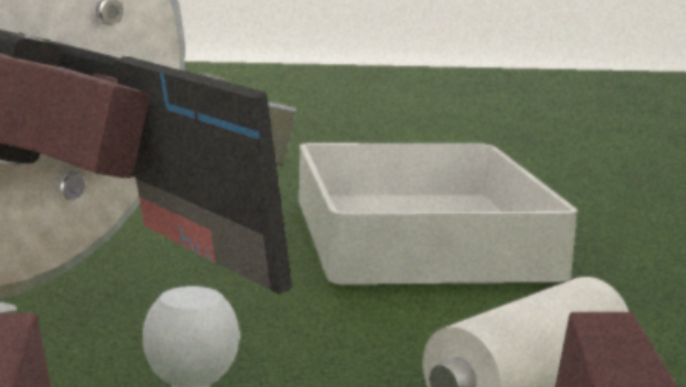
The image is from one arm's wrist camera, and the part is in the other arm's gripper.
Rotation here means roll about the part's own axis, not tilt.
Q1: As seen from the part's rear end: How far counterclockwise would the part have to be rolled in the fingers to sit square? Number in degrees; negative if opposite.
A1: 25.2
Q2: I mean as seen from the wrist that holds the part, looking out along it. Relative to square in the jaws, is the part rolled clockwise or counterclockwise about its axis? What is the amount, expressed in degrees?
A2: clockwise, 25.2°
